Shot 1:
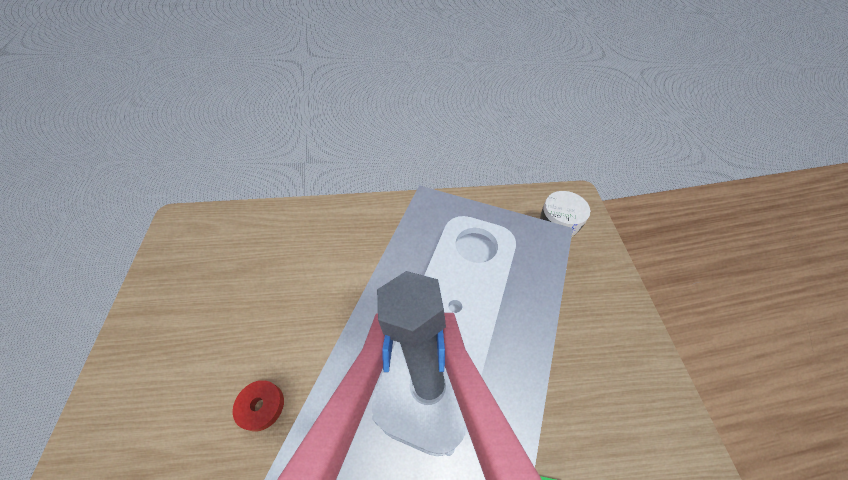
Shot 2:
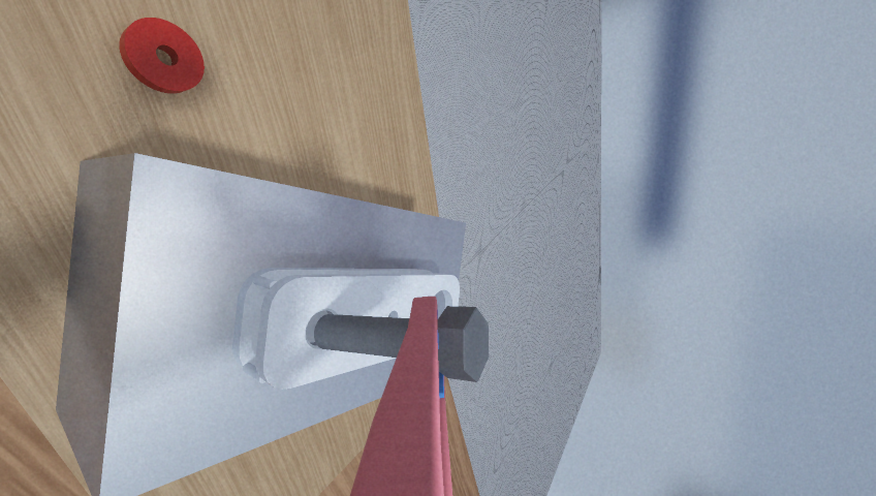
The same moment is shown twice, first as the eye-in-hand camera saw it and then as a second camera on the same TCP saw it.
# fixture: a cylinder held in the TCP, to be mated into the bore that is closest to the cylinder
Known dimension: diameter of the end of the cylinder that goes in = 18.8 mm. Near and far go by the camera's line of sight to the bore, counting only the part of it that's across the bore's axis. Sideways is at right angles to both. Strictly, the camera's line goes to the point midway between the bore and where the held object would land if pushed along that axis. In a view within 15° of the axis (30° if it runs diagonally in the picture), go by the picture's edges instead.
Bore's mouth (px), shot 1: (427, 385)
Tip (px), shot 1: (429, 384)
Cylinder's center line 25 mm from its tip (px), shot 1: (424, 365)
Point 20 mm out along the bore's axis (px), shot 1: (428, 377)
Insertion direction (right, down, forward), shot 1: [0.00, 0.57, 0.82]
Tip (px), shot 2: (327, 331)
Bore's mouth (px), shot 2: (323, 328)
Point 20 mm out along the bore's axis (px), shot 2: (346, 338)
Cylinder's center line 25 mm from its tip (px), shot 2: (362, 334)
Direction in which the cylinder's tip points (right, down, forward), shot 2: [-0.88, 0.05, 0.47]
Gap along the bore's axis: 3 mm
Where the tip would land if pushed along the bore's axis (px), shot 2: (323, 329)
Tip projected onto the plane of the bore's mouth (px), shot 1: (429, 385)
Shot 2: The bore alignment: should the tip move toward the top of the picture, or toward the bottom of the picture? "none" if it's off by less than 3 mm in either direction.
none
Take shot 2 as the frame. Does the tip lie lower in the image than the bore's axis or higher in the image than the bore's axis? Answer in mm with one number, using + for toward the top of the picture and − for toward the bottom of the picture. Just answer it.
-1
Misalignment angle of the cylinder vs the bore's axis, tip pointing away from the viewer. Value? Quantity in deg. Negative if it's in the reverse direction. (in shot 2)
-3
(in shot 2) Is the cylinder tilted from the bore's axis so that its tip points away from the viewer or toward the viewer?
Toward
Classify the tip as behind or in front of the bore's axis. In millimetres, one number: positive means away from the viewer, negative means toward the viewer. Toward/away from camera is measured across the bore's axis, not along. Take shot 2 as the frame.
1
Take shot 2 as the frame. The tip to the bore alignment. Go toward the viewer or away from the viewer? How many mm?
1 mm toward
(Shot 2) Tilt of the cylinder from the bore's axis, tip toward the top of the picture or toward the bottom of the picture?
Down
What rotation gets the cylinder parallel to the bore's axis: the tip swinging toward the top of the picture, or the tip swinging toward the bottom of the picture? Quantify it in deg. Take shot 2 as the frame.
12° up
